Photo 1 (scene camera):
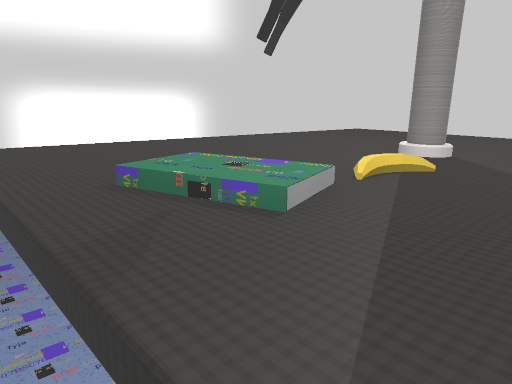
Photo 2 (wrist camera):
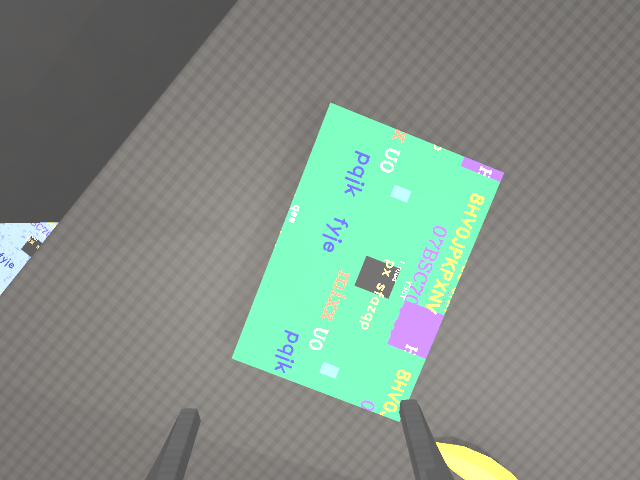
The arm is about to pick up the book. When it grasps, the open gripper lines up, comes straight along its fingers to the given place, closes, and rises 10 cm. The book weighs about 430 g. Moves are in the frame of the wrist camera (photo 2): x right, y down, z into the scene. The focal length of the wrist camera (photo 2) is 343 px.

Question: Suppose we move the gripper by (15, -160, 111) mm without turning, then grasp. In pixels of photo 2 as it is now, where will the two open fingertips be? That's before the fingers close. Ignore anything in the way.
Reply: (274, 111) and (383, 107)

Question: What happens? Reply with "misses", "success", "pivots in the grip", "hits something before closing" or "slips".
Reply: slips

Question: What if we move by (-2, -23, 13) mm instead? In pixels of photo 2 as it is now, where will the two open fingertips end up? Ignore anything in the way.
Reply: (206, 345) and (388, 338)

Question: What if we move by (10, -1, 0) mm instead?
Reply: (226, 411) and (426, 402)

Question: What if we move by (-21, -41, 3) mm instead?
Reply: (148, 308) and (344, 300)

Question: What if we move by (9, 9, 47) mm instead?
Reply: (248, 387) and (396, 381)

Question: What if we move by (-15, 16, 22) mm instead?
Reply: (183, 425) and (355, 418)

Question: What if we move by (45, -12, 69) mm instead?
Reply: (316, 334) and (447, 329)

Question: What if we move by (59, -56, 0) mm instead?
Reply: (351, 269) and (551, 261)

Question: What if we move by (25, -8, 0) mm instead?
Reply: (264, 392) and (463, 384)
